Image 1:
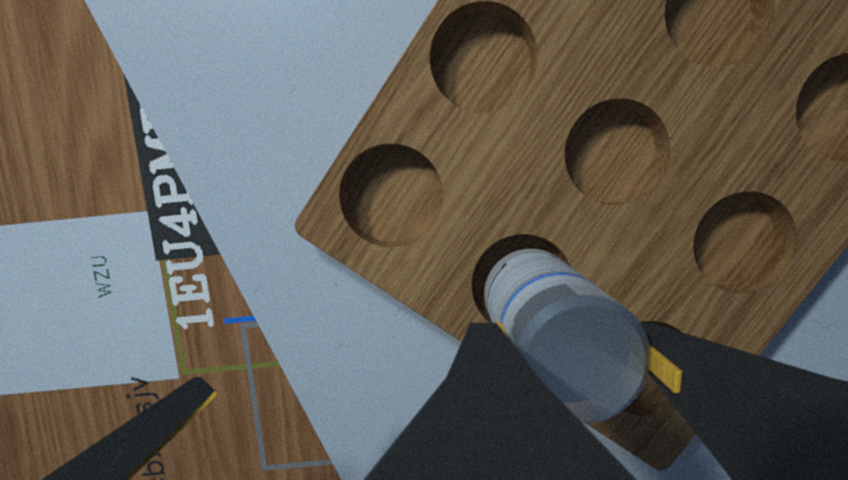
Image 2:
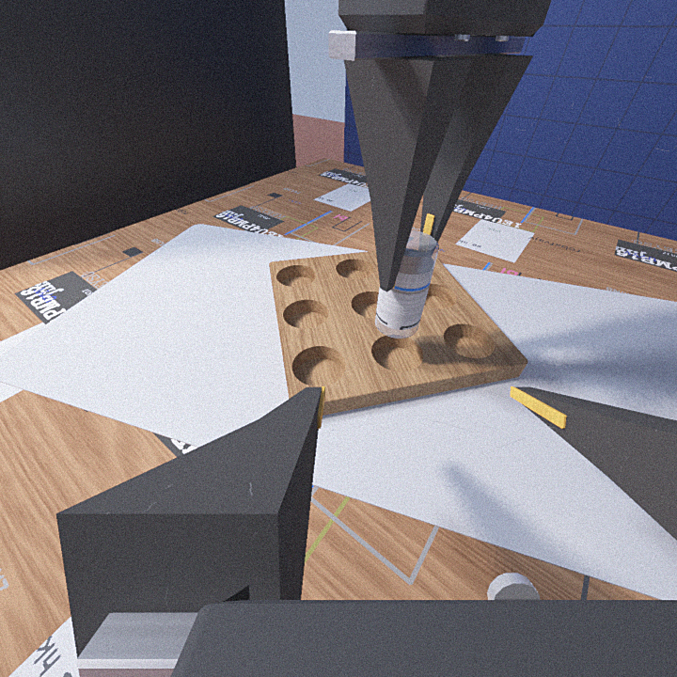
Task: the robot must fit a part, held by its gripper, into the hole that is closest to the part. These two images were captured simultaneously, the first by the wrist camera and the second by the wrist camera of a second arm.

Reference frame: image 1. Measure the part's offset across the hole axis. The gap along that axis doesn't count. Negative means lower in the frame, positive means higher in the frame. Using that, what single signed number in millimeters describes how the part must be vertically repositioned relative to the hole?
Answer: -3.6 mm
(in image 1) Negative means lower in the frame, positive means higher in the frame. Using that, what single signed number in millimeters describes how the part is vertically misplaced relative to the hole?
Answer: +3.6 mm
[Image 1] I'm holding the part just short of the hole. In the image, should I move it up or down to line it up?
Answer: down
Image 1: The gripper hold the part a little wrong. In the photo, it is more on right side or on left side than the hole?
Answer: Left side
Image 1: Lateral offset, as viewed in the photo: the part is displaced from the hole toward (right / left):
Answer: Left
